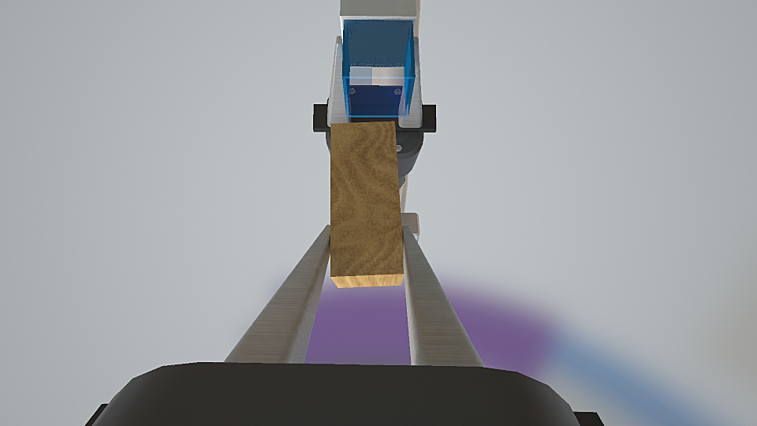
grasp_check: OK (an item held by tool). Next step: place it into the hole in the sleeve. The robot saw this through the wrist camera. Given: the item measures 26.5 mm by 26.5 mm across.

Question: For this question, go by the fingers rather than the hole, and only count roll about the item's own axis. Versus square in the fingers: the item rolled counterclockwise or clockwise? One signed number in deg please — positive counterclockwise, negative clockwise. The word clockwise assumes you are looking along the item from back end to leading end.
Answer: +0.1
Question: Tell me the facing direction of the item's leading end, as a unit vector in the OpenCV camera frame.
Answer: [-0.04, -0.94, 0.33]
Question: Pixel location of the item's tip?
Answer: (364, 139)
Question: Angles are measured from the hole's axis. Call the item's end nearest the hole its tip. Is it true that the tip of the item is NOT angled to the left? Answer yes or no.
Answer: no
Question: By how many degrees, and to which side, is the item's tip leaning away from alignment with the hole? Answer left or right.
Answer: 1.8 degrees, left
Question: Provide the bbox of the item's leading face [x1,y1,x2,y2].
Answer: [330, 121, 394, 154]
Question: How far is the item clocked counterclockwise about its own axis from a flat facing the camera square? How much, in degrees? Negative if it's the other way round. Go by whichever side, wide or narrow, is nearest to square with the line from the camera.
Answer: +1.5
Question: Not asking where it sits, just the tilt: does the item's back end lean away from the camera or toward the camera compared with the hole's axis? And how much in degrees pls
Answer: 1.3° toward
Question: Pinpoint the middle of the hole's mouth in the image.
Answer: (378, 98)
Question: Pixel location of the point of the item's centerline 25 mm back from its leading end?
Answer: (365, 190)
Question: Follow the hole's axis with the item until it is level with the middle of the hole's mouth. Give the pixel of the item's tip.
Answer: (364, 98)
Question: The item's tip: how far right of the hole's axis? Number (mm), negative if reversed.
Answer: -6
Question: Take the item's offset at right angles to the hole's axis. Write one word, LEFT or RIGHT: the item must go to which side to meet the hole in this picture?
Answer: RIGHT
